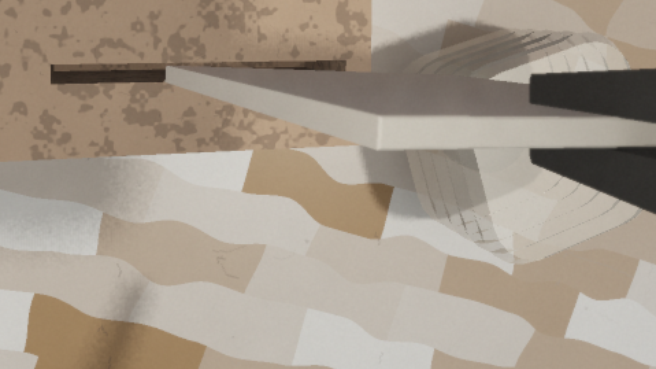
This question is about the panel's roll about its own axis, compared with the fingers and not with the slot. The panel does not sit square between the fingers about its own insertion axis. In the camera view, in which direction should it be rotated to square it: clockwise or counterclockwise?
Counterclockwise

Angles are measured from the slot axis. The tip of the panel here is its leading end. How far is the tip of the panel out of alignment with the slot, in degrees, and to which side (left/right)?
7 degrees, left

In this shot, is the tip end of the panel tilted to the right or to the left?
It's tilted to the left.

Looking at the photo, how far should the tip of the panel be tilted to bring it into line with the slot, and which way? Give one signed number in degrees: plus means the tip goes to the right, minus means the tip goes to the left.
7°

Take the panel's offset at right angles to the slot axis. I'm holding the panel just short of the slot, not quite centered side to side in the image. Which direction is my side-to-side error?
Rightward.

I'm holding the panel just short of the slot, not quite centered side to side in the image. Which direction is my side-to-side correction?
Leftward.

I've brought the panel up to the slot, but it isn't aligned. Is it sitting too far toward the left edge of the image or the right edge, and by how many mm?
The right edge, 18 mm

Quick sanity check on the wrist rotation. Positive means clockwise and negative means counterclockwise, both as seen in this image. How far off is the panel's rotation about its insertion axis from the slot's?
3°
